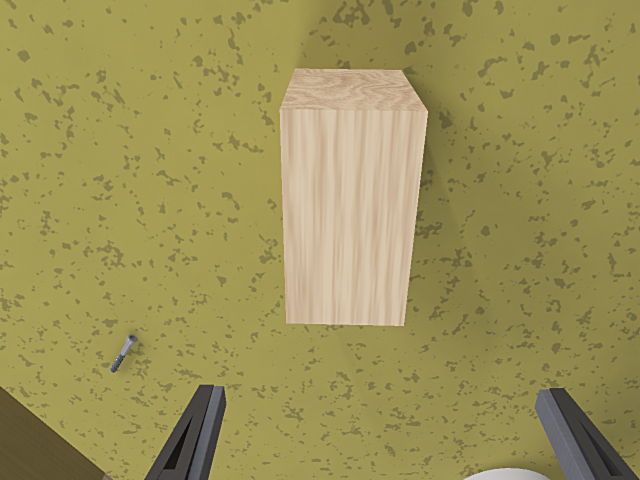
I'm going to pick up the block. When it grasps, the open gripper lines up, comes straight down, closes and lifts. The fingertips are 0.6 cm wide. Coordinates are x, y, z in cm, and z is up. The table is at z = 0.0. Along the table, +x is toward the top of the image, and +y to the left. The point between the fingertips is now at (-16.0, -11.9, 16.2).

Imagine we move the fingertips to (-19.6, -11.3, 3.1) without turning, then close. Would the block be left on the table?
No
